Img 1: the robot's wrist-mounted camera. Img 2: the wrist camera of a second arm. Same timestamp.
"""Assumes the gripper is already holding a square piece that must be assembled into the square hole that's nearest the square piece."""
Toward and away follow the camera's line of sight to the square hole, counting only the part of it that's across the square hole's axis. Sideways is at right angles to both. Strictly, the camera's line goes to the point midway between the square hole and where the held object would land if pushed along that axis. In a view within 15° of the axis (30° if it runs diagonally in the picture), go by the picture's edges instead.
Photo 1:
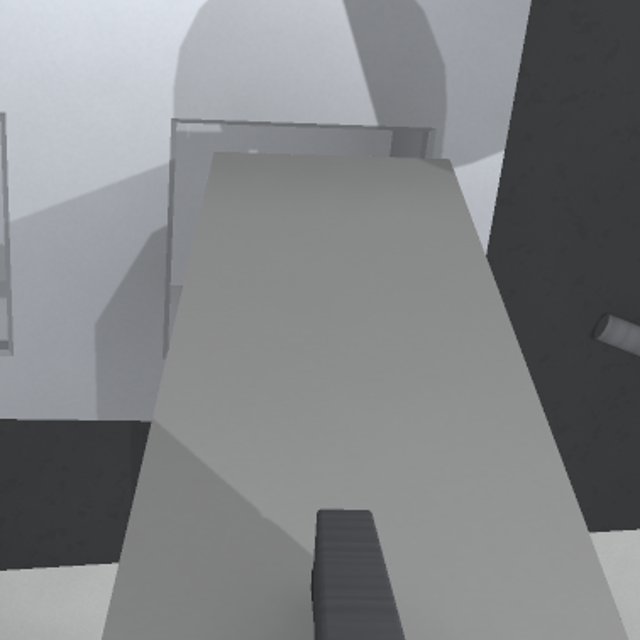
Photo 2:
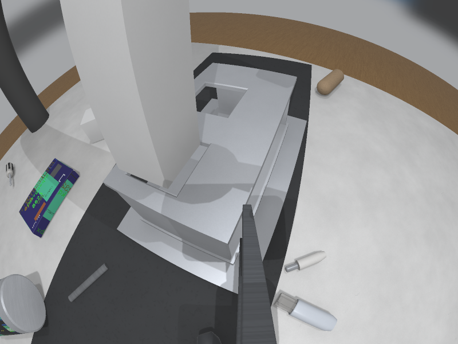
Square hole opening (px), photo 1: (293, 248)
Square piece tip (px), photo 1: (324, 266)
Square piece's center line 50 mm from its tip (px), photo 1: (330, 394)
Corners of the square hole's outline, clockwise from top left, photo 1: (176, 124), (430, 133), (397, 359), (168, 354)
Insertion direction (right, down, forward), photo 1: [-0.07, -0.51, 0.86]
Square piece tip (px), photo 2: (159, 156)
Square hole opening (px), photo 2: (166, 158)
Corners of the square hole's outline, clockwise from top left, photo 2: (160, 130), (209, 143), (176, 195), (126, 173)
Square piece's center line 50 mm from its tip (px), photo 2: (139, 84)
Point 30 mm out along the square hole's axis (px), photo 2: (151, 125)
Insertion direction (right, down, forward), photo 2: [0.06, 0.57, 0.82]
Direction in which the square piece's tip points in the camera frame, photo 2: [-0.01, 0.66, 0.75]
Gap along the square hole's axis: 7.3 mm
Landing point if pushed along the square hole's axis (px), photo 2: (162, 163)
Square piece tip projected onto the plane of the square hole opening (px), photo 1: (319, 250)
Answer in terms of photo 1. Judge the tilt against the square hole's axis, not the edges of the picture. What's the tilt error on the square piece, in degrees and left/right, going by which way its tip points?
6° right
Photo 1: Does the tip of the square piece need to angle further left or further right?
Further left
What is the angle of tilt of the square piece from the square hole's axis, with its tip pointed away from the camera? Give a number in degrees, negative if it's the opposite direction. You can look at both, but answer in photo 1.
4
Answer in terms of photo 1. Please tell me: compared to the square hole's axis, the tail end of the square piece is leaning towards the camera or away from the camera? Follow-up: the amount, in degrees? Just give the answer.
Towards, 4 degrees
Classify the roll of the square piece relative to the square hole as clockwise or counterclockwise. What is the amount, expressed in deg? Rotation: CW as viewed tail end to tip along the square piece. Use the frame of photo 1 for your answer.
Counterclockwise, 2 degrees
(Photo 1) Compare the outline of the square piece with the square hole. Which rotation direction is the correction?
Clockwise
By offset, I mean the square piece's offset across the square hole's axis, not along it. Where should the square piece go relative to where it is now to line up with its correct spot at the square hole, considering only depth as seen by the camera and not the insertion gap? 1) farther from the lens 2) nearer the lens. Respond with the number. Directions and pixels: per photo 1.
2
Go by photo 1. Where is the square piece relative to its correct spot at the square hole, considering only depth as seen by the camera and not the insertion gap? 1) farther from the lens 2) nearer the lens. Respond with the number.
1
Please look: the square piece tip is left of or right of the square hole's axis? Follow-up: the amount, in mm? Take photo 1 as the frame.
Right, 4.2 mm
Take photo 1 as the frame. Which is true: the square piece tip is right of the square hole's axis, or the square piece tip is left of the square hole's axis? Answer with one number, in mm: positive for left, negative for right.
-4.2
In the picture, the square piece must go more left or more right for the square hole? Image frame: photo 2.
More right
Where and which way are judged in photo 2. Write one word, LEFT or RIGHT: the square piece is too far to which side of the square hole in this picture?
LEFT
